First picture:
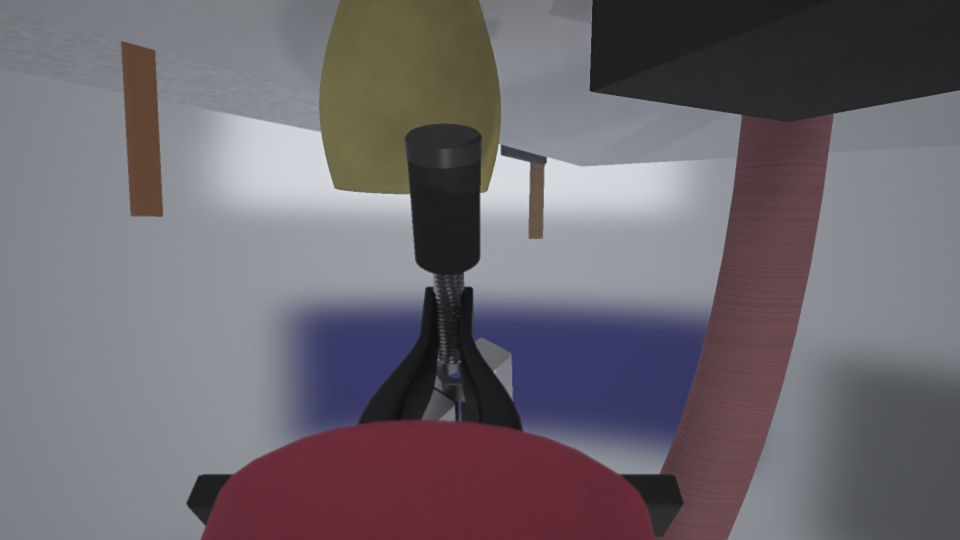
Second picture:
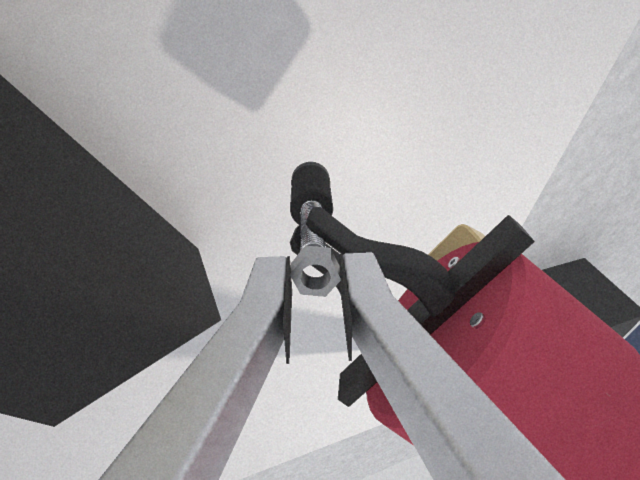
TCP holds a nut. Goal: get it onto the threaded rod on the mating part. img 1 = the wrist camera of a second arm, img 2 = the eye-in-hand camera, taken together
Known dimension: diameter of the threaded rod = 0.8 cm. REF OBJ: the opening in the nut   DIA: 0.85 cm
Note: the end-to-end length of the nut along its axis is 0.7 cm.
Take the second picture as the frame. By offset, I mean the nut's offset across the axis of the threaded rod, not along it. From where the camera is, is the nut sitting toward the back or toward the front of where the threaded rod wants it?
back
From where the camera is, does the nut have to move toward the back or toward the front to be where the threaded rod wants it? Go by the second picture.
front
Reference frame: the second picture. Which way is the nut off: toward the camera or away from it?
Away from the camera, 3 mm.
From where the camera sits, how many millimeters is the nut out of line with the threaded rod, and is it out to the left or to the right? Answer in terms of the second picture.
1 mm, to the right
